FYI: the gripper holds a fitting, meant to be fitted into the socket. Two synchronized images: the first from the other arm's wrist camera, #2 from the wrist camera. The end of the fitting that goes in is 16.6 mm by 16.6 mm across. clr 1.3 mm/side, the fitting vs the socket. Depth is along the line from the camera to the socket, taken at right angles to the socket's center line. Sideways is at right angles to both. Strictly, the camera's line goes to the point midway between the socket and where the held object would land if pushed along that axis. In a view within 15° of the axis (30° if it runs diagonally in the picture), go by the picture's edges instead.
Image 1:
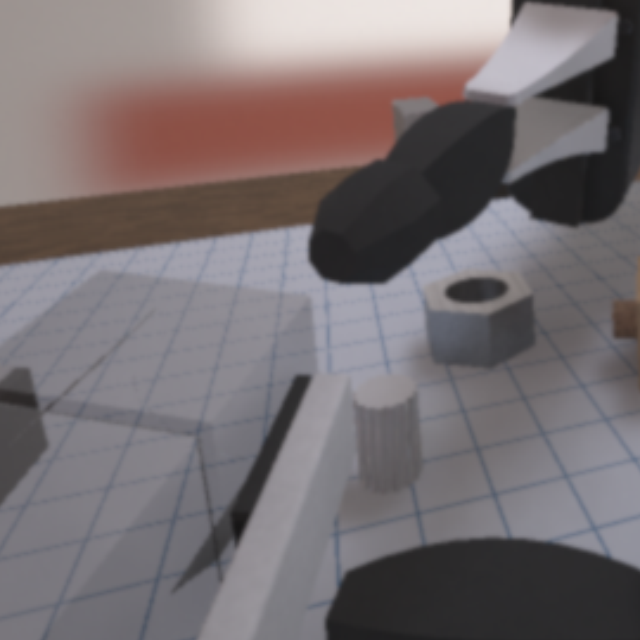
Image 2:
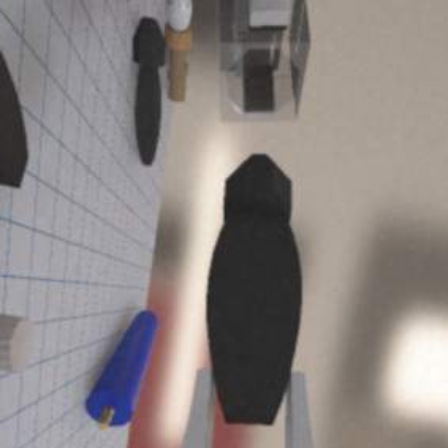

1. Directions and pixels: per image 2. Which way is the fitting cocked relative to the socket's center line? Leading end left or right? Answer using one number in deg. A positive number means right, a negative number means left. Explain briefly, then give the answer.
Leading end at (258, 166)
50 mm back along its center line: (252, 329)
If it were straight, that would be at (269, 344)
The difference has a component of 15.1 px left
At about 4.45 px/mm, that's 15.1 / 4.45 = 3.4 mm
Its back end leans asin(3.4 / 50) = 4° that way, so its leading end points right
Answer: +4
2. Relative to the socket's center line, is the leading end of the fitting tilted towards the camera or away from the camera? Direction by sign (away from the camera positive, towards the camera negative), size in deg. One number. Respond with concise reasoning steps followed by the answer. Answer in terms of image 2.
If it were straight, the fitting would be seen about 48° from end-on
It's seen about 39° from end-on
Its back end leans 48 - 39 = 9° towards the camera, so its leading end points away from the camera
Answer: +9
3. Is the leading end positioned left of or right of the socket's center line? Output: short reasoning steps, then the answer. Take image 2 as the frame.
Leading end at (258, 166), socket at (261, 85)
Gap along the axis ≈ 27.2 mm
Pushed straight in, it lands at (253, 85)
Its miss has a component of 7.8 px left
Scale that way ≈ 3.59 px/mm
Offset = 7.8 / 3.59 = 2.2 mm
Answer: Left
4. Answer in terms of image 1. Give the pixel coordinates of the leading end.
(331, 257)
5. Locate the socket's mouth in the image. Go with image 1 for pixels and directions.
(217, 378)
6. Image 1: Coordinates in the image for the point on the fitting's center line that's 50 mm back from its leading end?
(469, 152)
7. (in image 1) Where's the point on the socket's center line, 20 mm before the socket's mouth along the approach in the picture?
(306, 272)
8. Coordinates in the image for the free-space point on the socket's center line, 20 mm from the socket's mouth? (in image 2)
(265, 144)
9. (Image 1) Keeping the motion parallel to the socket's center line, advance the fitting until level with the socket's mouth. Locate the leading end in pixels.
(219, 395)
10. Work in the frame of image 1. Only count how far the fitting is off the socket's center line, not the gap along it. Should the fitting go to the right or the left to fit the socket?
It should go to the left.
